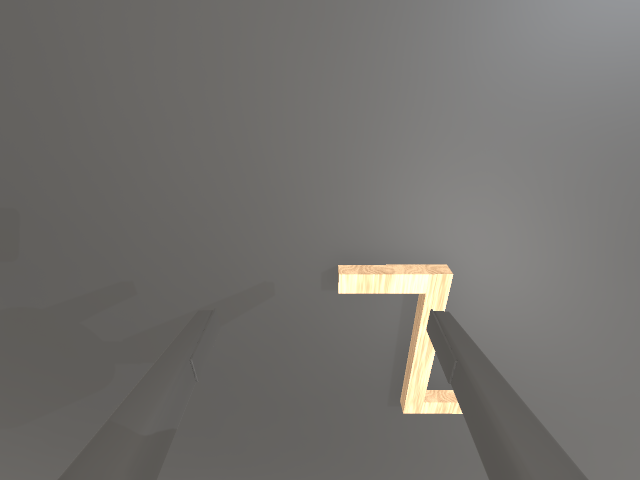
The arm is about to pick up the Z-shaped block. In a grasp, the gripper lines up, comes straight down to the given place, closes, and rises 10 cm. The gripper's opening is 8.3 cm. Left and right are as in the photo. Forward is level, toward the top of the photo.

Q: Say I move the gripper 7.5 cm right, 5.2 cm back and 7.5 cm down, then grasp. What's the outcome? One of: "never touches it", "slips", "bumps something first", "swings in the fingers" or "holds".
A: holds

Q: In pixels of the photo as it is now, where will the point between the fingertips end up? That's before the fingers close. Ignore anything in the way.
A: (431, 301)

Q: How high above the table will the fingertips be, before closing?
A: 0.3 cm

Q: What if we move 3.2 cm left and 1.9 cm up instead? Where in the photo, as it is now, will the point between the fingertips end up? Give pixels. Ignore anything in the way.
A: (229, 358)

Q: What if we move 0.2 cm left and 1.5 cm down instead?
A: (318, 294)

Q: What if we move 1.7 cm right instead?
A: (366, 319)

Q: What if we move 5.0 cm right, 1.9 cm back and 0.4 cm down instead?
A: (438, 345)
